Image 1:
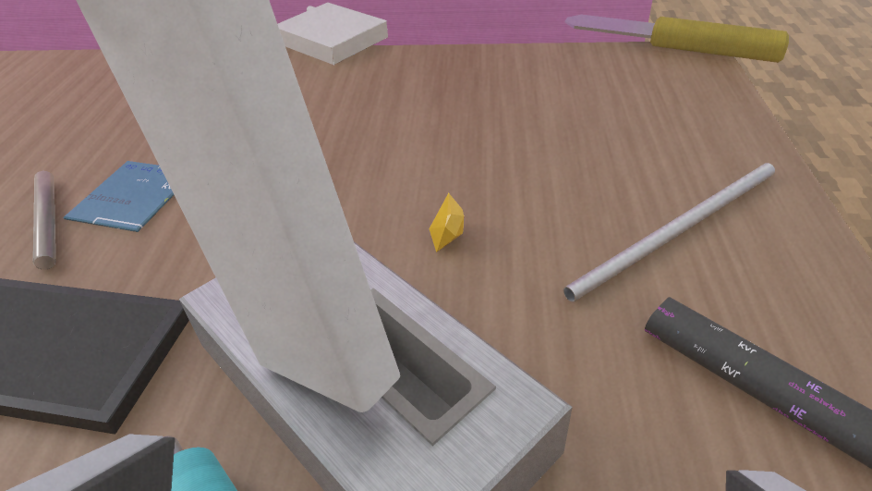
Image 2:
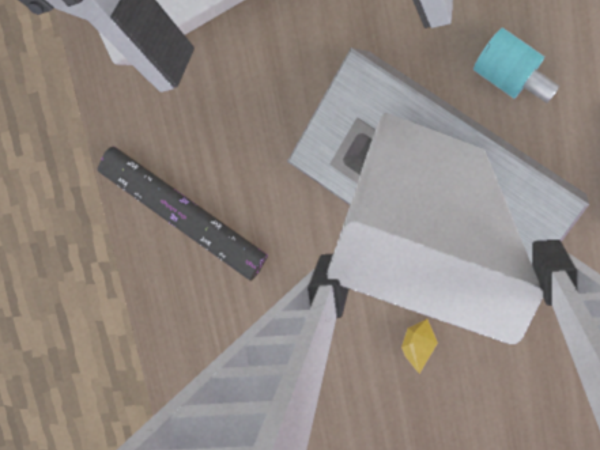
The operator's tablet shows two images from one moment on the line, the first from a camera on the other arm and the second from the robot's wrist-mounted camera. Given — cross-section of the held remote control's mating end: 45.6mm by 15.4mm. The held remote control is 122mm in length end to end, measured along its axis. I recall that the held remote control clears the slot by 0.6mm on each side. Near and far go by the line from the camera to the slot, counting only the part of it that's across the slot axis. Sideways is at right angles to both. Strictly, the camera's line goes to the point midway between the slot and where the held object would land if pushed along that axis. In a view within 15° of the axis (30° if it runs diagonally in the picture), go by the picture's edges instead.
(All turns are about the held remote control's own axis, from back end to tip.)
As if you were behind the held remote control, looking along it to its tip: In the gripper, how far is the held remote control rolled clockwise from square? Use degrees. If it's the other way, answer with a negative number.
25.2

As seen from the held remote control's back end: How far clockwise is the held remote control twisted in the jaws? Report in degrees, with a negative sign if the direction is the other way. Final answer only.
25.2
